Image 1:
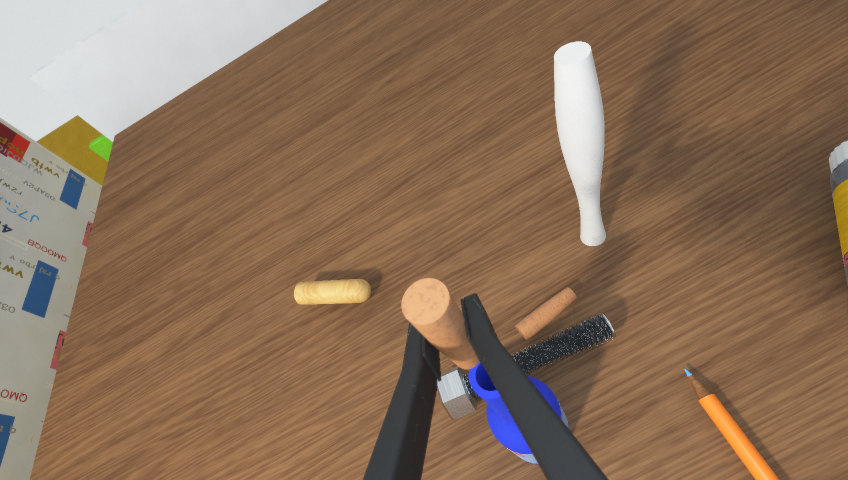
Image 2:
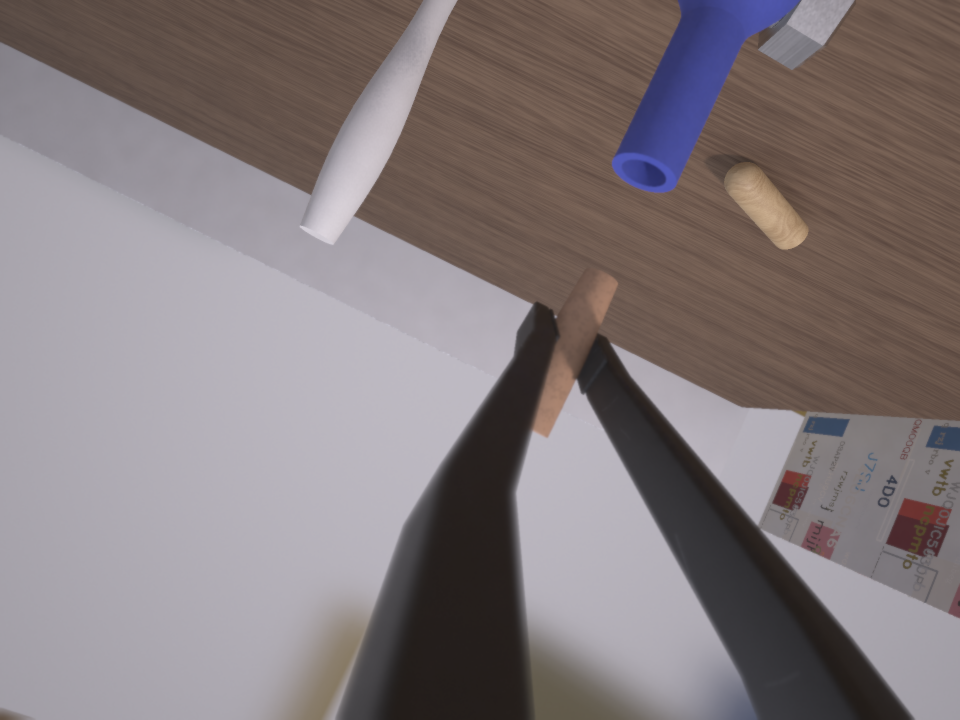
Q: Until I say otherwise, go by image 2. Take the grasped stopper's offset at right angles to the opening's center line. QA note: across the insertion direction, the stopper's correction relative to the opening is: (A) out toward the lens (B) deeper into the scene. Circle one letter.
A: B
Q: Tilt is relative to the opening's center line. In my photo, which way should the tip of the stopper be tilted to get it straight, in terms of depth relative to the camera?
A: Toward the camera
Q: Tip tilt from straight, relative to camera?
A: 2° away from the camera.
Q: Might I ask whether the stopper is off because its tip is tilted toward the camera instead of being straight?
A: No
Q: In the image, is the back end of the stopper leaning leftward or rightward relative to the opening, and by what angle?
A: Leftward, 2°
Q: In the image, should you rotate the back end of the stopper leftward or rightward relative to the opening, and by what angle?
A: Rightward, 2°
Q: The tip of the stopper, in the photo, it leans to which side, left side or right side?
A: right
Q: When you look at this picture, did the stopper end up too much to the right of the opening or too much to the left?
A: right
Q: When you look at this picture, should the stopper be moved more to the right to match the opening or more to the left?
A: left
